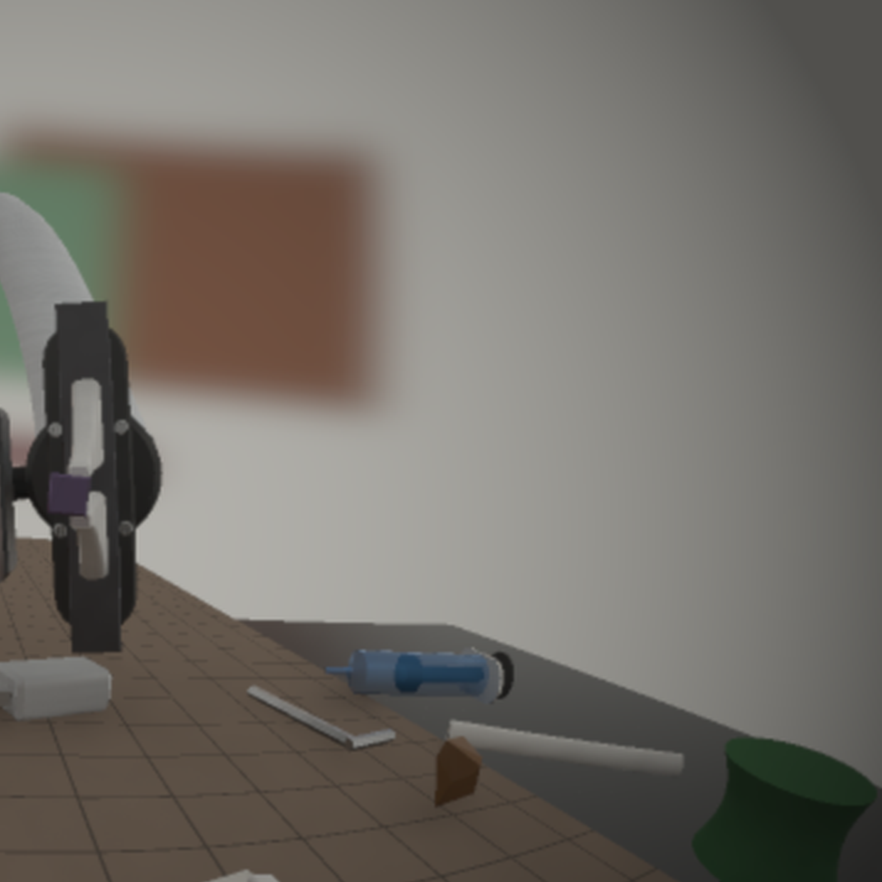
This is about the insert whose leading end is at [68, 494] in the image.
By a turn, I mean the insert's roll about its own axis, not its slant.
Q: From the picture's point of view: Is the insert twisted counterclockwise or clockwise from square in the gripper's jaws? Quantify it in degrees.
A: 9° clockwise
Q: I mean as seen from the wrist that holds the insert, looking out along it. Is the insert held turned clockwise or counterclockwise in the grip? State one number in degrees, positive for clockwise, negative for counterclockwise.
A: -9
